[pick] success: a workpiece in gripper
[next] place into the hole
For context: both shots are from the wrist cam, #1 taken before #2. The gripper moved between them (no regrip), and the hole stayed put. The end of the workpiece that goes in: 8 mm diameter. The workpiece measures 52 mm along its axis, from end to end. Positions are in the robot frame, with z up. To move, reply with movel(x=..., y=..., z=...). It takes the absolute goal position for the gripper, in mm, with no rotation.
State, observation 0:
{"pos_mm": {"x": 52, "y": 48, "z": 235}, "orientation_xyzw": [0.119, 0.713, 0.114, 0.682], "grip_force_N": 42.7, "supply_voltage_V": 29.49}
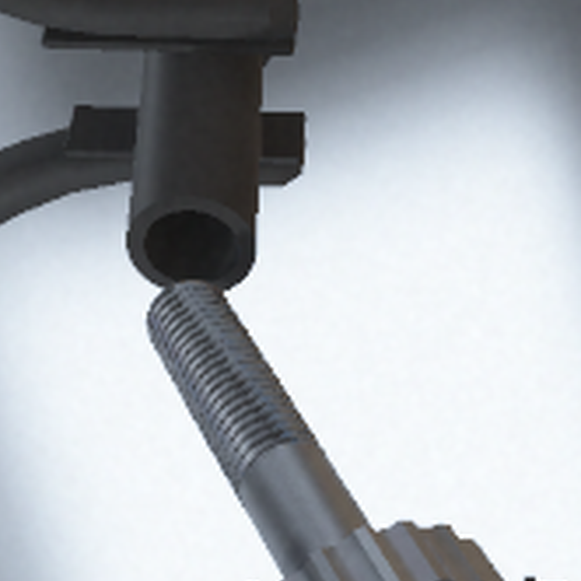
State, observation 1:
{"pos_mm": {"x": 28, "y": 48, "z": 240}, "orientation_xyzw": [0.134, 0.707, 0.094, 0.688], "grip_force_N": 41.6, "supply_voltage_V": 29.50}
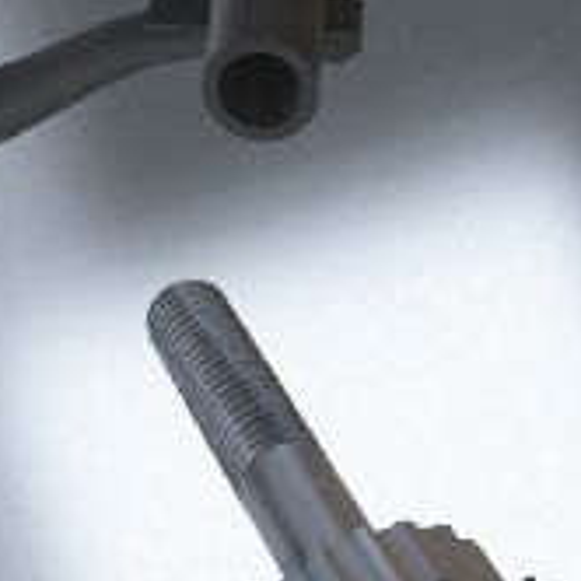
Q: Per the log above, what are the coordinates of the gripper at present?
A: {"x": 28, "y": 48, "z": 240}
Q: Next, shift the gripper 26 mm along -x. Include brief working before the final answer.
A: Now at {"x": 28, "y": 48, "z": 240}
Move by {"x": -26, "y": 0, "z": 0}
x: 28 - 26 = 2
y: 48 + 0 = 48
z: 240 + 0 = 240
=> movel(x=2, y=48, z=240)
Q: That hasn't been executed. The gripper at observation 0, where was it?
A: {"x": 52, "y": 48, "z": 235}
